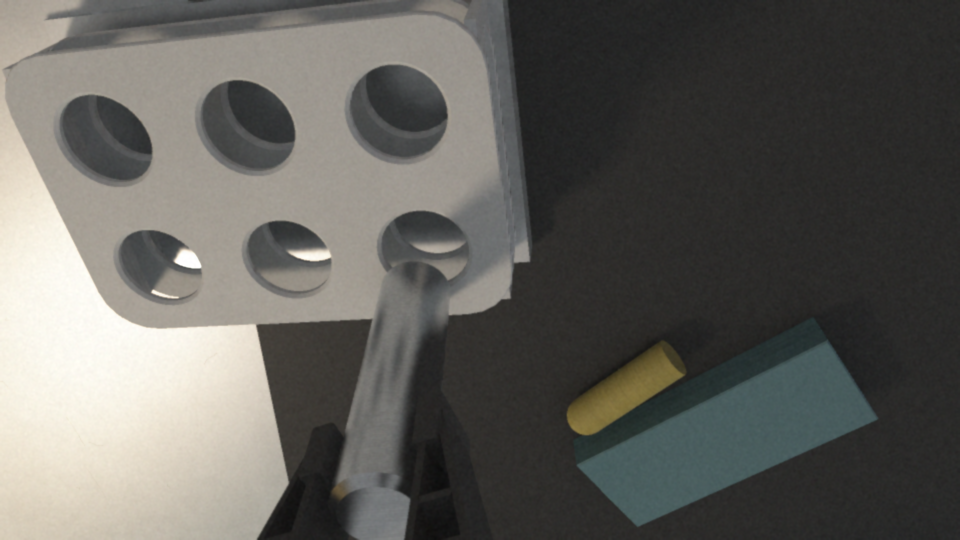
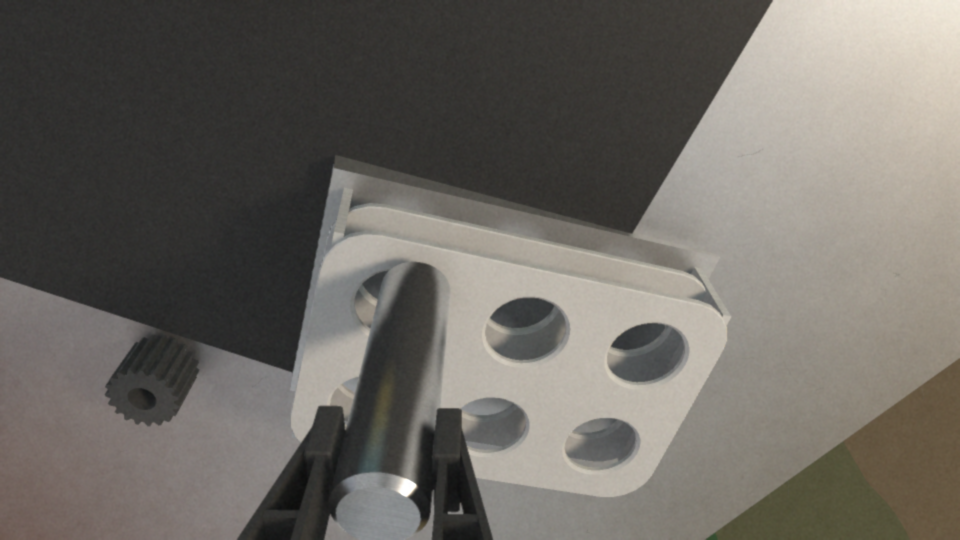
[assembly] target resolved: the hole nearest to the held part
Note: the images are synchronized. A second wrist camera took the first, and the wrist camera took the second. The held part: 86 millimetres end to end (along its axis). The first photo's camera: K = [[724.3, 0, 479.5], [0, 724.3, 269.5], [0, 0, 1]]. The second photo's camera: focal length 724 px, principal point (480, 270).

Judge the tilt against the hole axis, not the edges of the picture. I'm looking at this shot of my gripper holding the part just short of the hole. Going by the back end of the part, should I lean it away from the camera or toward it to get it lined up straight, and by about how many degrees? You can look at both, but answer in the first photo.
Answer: Away from the camera, 3°

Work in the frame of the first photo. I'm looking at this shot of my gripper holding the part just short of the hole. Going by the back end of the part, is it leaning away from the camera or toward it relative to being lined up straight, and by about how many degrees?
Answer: Toward the camera, 3°

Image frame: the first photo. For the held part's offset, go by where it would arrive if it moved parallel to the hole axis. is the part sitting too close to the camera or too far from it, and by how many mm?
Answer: too far from the camera, 11.4 mm

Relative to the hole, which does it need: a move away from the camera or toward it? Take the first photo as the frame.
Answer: toward

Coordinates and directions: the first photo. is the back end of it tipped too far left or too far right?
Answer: right

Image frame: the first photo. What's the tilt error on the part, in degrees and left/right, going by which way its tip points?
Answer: 4° left
